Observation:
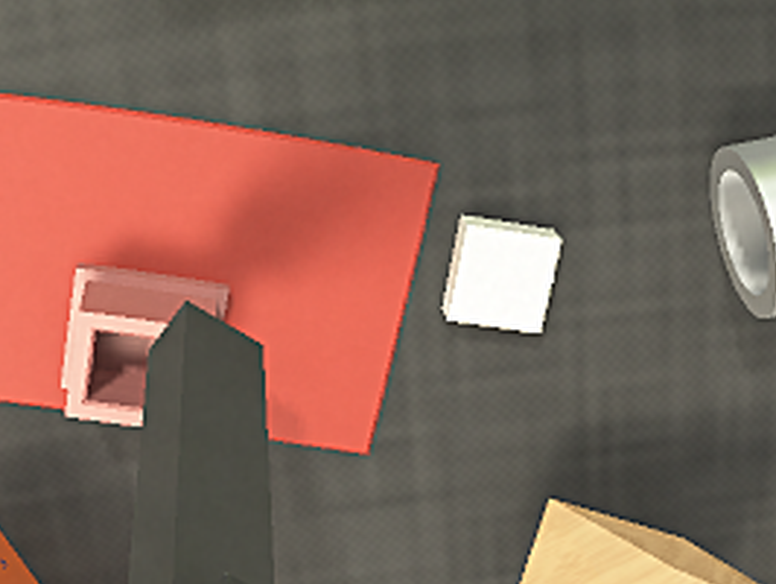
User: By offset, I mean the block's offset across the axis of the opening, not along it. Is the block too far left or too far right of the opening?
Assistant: right
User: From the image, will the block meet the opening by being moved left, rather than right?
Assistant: Yes
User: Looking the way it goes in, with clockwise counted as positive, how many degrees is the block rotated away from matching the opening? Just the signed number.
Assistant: +24
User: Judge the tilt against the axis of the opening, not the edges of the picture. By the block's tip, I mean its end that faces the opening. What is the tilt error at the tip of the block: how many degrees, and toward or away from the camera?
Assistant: 9° toward the camera
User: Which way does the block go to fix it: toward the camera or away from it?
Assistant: Away from the camera, 9 mm.
